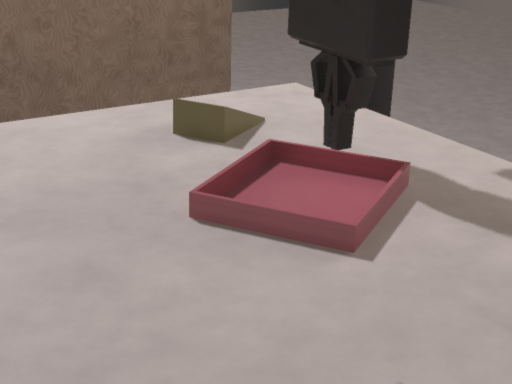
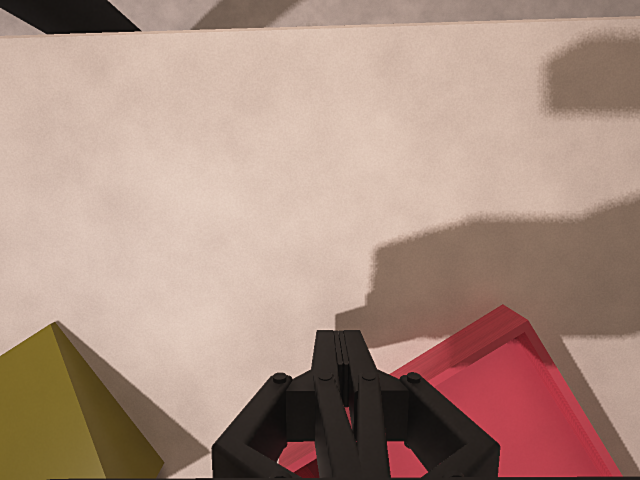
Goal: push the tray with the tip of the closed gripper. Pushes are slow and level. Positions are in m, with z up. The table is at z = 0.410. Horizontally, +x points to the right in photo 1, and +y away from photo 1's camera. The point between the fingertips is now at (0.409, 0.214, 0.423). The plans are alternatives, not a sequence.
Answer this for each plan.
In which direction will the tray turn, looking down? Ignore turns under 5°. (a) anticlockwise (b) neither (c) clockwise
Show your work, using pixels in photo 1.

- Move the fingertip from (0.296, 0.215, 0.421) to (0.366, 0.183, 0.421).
Center of mass: (305, 193)
Path: (217, 144) to (293, 158)
Looking along the push, its line passes 0.062 m left of the center of mass.
Pushing on the left turns it clockwise.
Answer: c

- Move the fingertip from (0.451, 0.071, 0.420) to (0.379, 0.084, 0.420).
Center of mass: (305, 193)
Path: (408, 210) to (315, 201)
Looking along the push, its line passes 0.026 m left of the center of mass.
Pushing on the left turns it clockwise.
Answer: c

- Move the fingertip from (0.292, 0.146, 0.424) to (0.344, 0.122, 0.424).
Center of mass: (305, 193)
Path: (209, 167) to (270, 179)
Looking along the push, its line passes 0.002 m right of the center of mass.
That leaves almost no lever to turn it.
Answer: b
